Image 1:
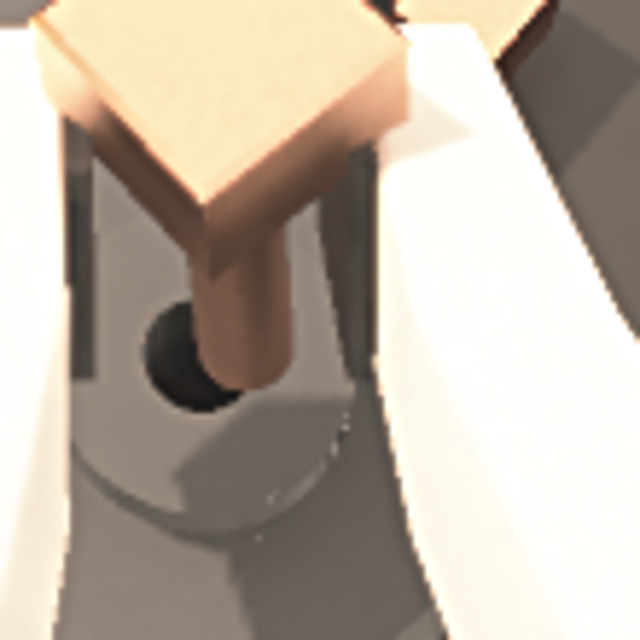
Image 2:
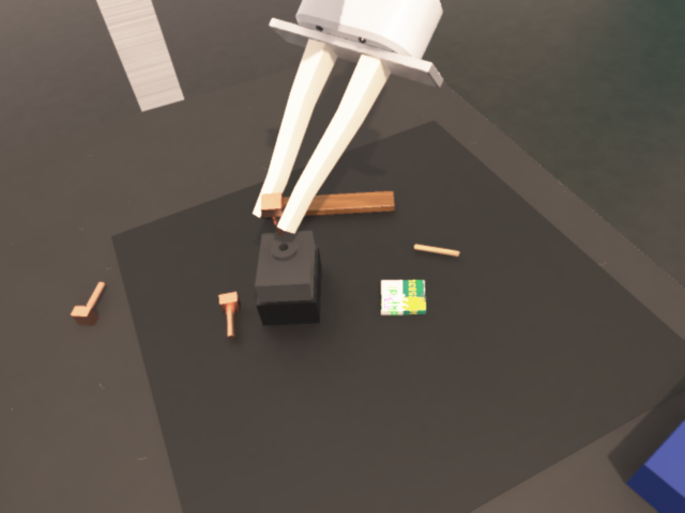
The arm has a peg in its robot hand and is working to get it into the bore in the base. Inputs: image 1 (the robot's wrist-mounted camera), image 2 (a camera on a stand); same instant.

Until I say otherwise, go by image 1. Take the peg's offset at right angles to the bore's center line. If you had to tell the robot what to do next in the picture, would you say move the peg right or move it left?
I'd say move it left.

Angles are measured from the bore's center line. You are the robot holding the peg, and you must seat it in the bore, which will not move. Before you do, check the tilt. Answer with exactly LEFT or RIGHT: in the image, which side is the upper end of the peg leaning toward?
LEFT

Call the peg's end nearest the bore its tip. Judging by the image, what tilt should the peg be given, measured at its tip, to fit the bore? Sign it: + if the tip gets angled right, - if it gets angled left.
-6°

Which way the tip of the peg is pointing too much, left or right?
It points too much to the right.

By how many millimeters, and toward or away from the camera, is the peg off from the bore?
2.4 mm toward the camera.

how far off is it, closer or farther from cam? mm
closer, 2.4 mm

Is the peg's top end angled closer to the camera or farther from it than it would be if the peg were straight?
It's angled farther from the camera.
